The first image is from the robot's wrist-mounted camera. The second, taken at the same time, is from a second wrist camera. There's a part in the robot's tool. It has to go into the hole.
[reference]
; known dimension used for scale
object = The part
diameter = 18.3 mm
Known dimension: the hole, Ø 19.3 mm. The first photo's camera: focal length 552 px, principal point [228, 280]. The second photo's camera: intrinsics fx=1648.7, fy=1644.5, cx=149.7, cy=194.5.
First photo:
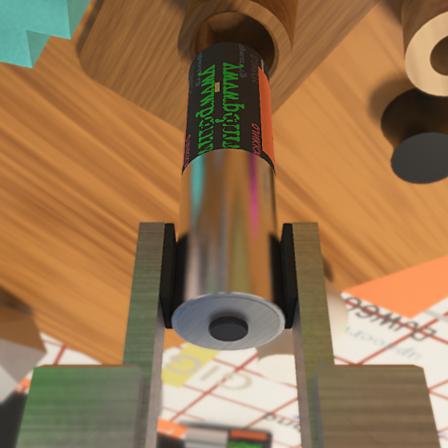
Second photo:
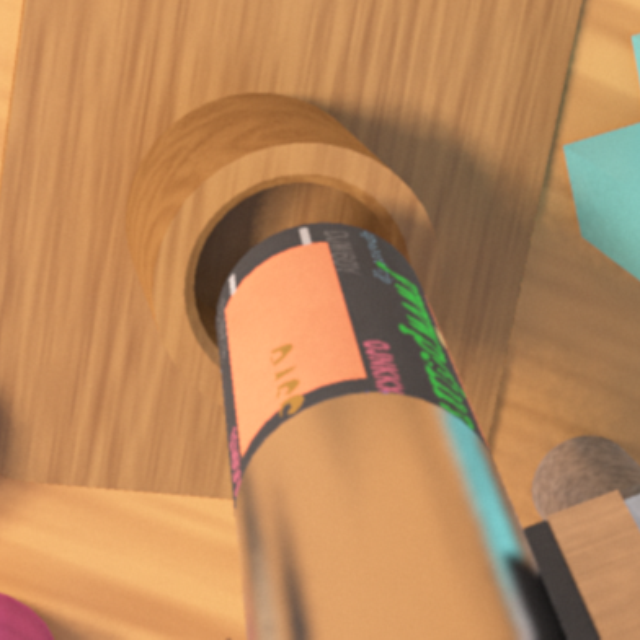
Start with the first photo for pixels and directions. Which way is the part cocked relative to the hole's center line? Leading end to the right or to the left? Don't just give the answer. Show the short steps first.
Leading end at [228, 78]
50 mm back along its center line: [228, 251]
If it were straight, that would be at [189, 251]
The difference has a component of 37.9 px to the right
At about 5.68 px/mm, that's 37.9 / 5.68 = 6.7 mm
Its back end leans asin(6.7 / 50) = 8° that way, so its leading end points to the left
=> Left
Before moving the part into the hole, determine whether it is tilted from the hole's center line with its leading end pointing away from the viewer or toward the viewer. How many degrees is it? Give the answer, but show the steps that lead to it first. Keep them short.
If it were straight, the part would be seen about 36° from end-on
It's seen about 35° from end-on
Its back end leans 36 - 35 = 1° toward the viewer, so its leading end points away from the viewer
=> 1 degree away
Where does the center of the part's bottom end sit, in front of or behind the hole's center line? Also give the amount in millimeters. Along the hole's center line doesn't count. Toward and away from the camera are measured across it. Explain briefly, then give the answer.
The first photo: leading end at [228, 78], hole at [233, 54]
The second photo: leading end at [320, 319], hole at [298, 285]
Let g be the gap along the axis, d the offset away from the first photo's camera, and s the offset to the right in the first photo
s ≈ 0.0 mm
In the first photo it looks 5.2 mm out along the axis: 0.56 g + 0.83 d = 5.2
In the second photo it looks 3.5 mm out along the axis: 0.37 g - 0.87 d - 0.32 s = 3.5
Solving: g = 9.4 mm, d = 0.0 mm
=> 0.0 mm
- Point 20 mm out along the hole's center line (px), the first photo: [221, 108]
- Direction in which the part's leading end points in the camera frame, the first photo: [0.00, -0.82, 0.57]
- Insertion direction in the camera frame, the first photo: [0.14, -0.82, 0.56]
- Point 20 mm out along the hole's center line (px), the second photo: [349, 362]
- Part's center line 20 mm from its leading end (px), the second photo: [346, 422]
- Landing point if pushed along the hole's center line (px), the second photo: [298, 285]
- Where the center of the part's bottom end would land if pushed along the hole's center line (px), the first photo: [233, 54]
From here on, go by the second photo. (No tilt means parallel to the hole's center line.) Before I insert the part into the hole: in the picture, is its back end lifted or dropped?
Dropped
